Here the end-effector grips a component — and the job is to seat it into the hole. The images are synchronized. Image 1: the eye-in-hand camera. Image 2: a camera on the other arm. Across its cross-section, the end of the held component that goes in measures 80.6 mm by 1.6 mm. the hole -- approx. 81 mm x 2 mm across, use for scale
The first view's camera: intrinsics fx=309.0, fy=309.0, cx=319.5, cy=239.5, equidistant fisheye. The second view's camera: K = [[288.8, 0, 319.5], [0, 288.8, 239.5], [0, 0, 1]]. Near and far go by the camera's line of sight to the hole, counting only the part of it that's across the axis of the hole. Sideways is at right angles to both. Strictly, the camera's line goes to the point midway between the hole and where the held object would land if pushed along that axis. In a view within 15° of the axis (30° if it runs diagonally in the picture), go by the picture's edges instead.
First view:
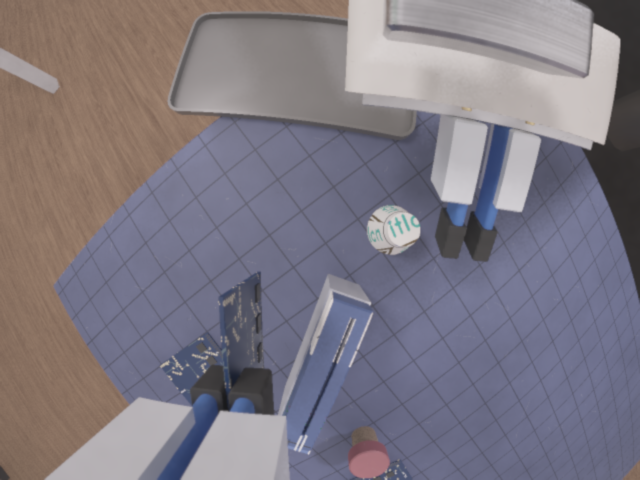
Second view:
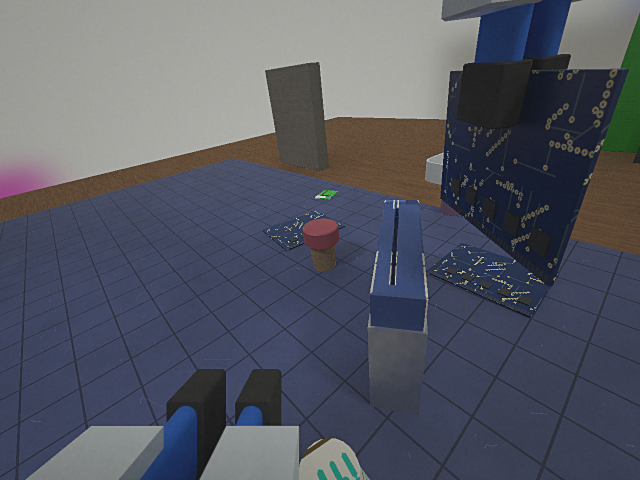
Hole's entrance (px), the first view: (326, 383)
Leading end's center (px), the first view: (261, 350)
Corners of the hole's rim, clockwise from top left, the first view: (350, 320), (353, 322), (304, 434), (301, 433)
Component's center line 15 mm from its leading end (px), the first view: (257, 361)
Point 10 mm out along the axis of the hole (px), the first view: (326, 391)
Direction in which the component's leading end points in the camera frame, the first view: [-0.03, -0.01, 1.00]
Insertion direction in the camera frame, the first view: [0.01, -0.03, 1.00]
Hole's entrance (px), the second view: (395, 238)
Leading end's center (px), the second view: (481, 231)
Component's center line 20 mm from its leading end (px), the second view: (488, 190)
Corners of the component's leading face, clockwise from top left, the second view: (441, 199), (444, 199), (548, 283), (544, 283)
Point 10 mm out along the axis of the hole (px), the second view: (395, 221)
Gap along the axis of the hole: 12 mm
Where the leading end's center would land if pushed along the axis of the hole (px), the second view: (477, 252)
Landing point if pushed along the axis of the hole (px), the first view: (266, 342)
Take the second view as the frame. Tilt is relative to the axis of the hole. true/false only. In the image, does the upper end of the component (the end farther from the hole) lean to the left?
true
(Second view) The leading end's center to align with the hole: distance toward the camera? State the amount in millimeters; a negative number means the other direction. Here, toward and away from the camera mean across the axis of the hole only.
-7
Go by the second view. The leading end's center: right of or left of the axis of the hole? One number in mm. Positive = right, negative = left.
40
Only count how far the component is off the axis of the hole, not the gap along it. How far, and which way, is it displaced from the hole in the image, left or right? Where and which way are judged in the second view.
40 mm right
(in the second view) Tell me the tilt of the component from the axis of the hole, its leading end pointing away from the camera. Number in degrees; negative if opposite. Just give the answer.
2
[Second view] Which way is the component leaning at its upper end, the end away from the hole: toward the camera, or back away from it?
Toward the camera
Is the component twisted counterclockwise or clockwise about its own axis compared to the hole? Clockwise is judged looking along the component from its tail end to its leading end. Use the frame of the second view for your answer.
Counterclockwise
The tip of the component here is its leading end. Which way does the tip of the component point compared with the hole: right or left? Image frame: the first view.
Left
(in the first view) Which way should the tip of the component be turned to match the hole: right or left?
Right
